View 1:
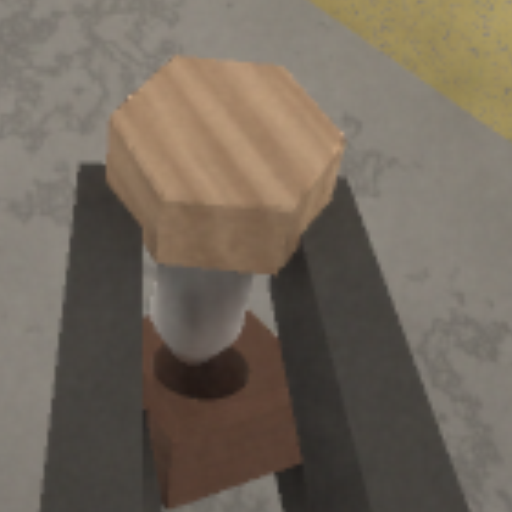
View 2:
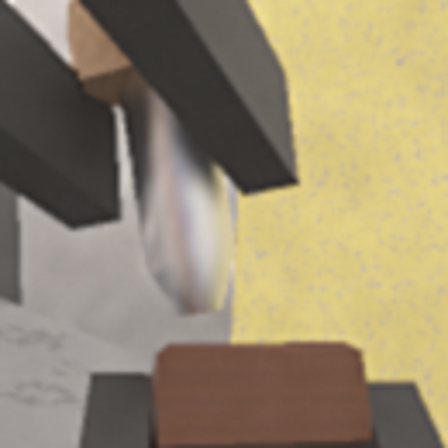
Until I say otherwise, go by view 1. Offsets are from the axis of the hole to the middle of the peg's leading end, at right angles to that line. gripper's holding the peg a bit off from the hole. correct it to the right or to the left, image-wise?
to the right

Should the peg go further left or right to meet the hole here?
right

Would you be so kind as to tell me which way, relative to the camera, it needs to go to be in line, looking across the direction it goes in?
Away from the camera

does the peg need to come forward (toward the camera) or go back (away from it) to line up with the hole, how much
back, 4.6 mm

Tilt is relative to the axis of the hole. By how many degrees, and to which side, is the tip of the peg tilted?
3° to the left

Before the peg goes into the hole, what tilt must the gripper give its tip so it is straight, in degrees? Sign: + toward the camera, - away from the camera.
+20°

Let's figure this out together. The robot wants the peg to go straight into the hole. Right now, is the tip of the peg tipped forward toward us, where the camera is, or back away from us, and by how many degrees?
Back away from us, 20 degrees.
